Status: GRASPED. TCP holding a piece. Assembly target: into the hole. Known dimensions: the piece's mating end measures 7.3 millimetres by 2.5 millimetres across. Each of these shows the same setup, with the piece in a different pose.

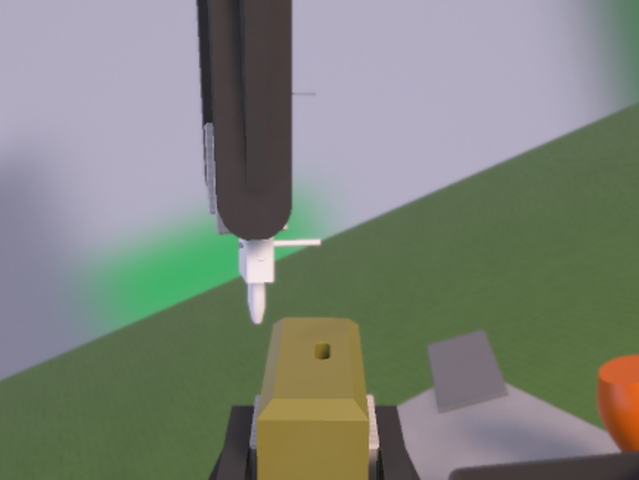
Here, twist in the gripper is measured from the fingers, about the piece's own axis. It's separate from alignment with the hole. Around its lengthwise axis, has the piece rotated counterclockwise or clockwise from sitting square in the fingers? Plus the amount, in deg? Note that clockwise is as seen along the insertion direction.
0°
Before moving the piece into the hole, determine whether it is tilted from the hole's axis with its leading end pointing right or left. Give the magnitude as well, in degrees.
0°
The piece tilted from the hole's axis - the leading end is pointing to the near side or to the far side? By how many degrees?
6° to the near side
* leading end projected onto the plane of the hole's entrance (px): [257, 350]

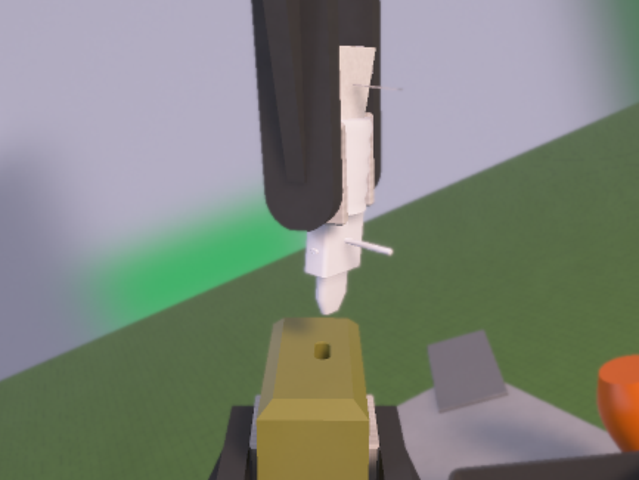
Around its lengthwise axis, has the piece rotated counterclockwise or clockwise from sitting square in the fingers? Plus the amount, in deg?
17° clockwise
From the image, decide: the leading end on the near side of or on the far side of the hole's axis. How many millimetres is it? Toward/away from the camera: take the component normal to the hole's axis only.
0 mm
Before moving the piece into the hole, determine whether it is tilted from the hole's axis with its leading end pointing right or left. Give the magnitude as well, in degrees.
3° left
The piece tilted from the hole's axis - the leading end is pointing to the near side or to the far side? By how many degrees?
0°
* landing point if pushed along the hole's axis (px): [329, 350]

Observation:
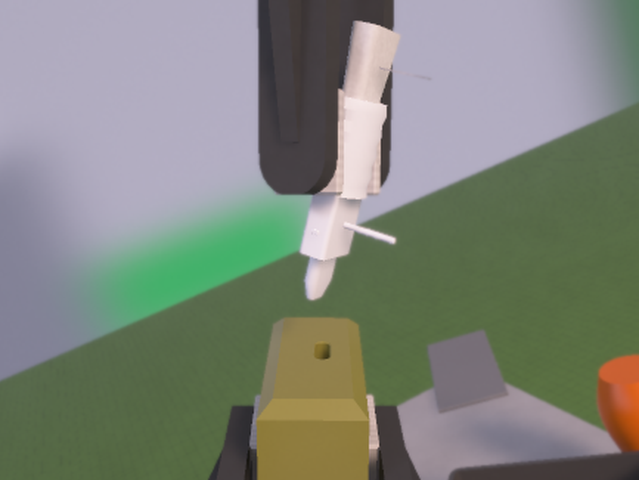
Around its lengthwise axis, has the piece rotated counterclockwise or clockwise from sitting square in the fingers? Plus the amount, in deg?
2° counterclockwise
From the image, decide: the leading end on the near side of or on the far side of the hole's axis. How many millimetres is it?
3 mm to the near side
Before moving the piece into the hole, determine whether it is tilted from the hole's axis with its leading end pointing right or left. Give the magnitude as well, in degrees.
13° left
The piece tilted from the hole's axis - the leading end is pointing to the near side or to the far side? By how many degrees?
3° to the near side
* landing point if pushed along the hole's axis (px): [314, 357]

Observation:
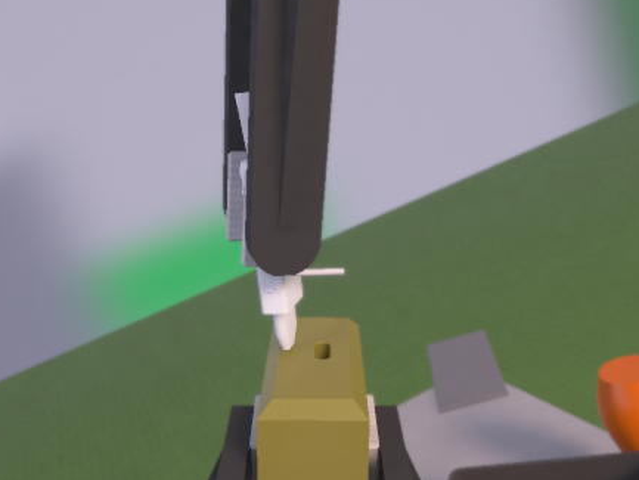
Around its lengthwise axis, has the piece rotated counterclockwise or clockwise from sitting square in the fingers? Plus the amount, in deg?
31° clockwise
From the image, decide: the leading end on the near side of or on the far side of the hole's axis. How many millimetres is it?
0 mm
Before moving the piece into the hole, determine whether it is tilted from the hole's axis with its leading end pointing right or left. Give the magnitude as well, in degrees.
6° right
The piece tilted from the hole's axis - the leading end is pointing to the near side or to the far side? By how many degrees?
3° to the near side
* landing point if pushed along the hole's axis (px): [288, 349]

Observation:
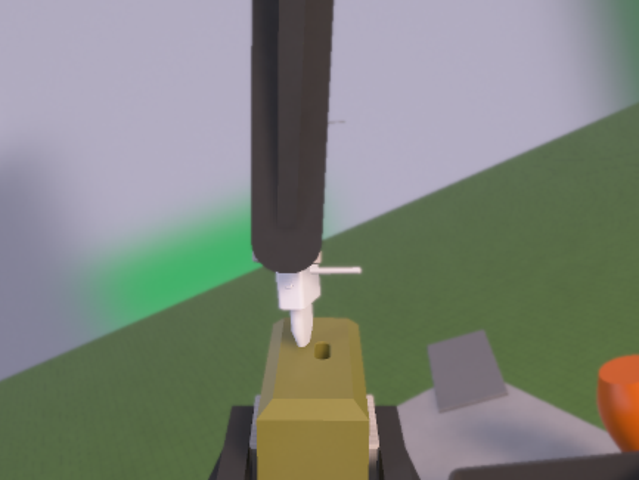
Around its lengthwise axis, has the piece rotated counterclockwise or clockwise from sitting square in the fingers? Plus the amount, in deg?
18° clockwise
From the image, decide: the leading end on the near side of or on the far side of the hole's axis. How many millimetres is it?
2 mm to the far side
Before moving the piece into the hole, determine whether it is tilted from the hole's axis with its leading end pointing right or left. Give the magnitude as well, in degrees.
4° right
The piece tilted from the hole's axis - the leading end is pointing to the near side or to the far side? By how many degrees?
6° to the near side
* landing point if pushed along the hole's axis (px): [304, 345]

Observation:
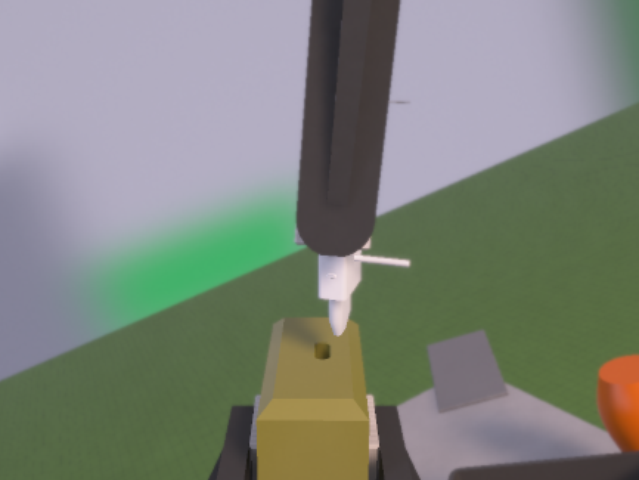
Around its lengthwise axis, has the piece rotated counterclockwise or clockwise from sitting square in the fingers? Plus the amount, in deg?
17° clockwise
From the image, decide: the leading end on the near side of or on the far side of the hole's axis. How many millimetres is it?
4 mm to the near side
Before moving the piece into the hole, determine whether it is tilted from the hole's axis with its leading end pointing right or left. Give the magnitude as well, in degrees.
0°
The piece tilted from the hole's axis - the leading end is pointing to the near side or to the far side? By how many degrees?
3° to the far side
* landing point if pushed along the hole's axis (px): [339, 360]

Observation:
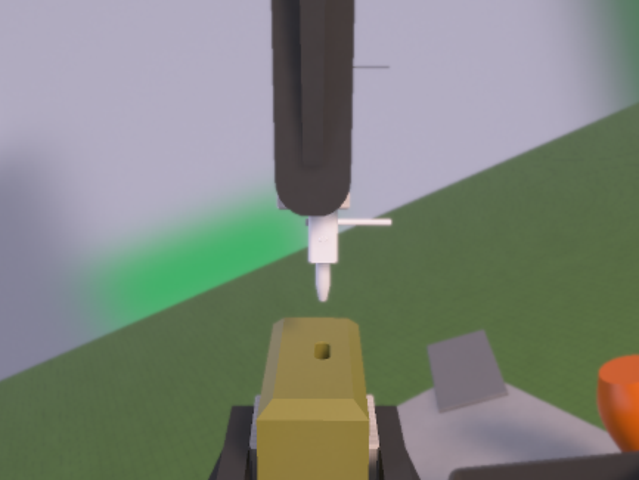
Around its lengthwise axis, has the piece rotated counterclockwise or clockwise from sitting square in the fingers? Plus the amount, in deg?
0°
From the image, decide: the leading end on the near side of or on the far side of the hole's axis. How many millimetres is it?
0 mm
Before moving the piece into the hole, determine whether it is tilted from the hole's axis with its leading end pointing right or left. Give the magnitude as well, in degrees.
0°
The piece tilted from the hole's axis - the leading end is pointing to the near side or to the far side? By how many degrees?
0°
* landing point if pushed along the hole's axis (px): [322, 350]
